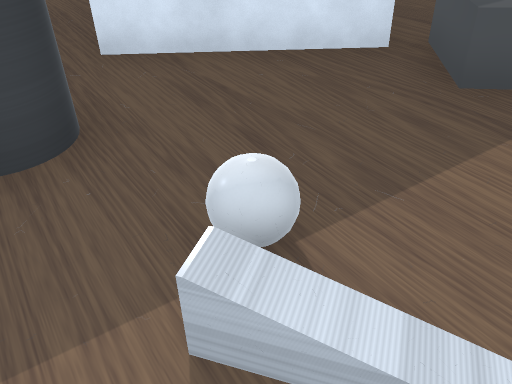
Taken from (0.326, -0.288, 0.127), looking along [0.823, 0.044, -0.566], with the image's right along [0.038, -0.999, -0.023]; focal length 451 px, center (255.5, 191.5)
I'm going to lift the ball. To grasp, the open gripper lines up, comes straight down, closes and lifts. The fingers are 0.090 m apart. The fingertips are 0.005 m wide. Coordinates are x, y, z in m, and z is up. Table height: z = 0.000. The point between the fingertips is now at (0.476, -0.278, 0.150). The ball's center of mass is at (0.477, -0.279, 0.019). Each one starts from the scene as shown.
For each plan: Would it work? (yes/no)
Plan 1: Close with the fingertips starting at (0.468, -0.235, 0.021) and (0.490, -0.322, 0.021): yes
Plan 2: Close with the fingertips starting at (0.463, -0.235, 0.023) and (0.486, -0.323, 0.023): yes
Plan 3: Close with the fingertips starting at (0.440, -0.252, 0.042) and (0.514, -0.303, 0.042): no
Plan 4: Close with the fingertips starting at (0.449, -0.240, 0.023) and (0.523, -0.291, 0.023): no
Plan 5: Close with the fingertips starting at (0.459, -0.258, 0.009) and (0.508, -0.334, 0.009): yes
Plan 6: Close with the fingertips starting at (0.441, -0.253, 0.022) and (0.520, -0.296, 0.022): yes
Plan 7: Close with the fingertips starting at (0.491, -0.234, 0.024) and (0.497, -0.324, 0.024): no
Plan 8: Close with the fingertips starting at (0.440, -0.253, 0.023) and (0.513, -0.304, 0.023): yes
